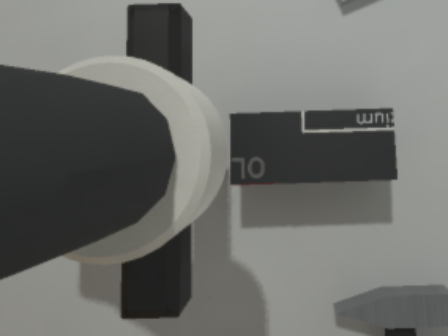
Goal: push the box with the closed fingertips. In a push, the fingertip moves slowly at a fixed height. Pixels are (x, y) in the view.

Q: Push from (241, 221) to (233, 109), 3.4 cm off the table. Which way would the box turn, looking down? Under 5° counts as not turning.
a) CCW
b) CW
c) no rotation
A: b
